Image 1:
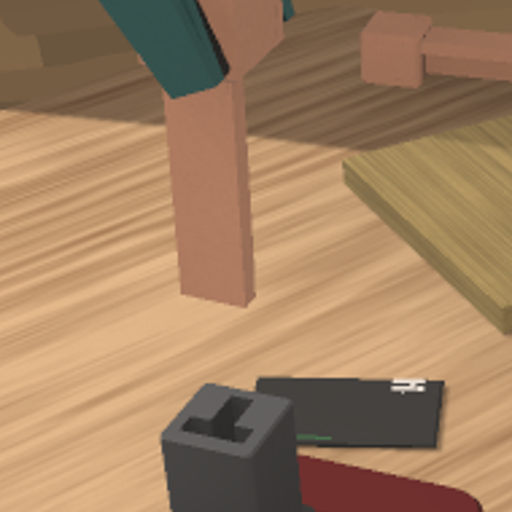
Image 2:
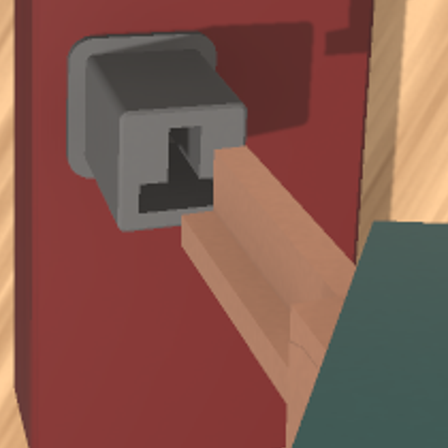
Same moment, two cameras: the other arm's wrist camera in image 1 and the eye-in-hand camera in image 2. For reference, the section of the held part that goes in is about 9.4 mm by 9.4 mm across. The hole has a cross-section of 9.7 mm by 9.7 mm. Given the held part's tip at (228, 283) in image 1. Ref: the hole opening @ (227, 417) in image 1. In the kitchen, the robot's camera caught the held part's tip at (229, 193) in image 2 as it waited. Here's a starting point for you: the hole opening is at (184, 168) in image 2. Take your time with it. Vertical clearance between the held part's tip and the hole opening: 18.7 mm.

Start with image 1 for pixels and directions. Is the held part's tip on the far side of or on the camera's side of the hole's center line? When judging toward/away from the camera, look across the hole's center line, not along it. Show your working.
Image 1: leading end at (228, 283), hole at (227, 417)
Image 2: leading end at (229, 193), hole at (184, 168)
Let g be the gap along the axis, d the offset away from image 1's camera, and s the offset to the right in image 1
s ≈ 2.2 mm
In image 1 it looks 17.8 mm out along the axis: 0.81 g + 0.58 d = 17.8
In image 2 it looks 4.4 mm out along the axis: 0.45 g - 0.89 d + 0.01 s = 4.4
Solving: g = 18.7 mm, d = 4.5 mm
So: Far side
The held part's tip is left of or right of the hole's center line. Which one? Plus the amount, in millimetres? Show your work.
Leading end at (228, 283), hole at (227, 417)
Gap along the axis ≈ 18.7 mm
Pushed straight in, it lands at (241, 396)
Its miss has a component of 16.4 px right
Scale that way ≈ 7.29 px/mm
Offset = 16.4 / 7.29 = 2.2 mm
So: 2.2 mm right
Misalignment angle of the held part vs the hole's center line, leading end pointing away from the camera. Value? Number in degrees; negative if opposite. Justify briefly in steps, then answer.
Leading end at (228, 283)
30 mm back along its center line: (214, 79)
If it were straight, that would be at (205, 78)
The difference has a component of 1.6 px towards the camera
At about 3.43 px/mm, that's 1.6 / 3.43 = 0.5 mm
Its rear end leans asin(0.5 / 30) = 1° that way, so its leading end points away from the camera
So: +1
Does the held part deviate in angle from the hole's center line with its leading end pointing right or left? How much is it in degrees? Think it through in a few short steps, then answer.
Leading end at (228, 283)
30 mm back along its center line: (214, 79)
If it were straight, that would be at (205, 78)
The difference has a component of 8.3 px right
At about 8.17 px/mm, that's 8.3 / 8.17 = 1.0 mm
Its rear end leans asin(1.0 / 30) = 2° that way, so its leading end points left
So: 2° left
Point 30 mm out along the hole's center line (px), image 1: (204, 228)
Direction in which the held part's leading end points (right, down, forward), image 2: [-0.46, -0.25, 0.85]
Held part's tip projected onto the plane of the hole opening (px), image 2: (182, 126)
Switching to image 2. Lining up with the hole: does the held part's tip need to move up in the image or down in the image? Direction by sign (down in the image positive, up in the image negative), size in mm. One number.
+5.0
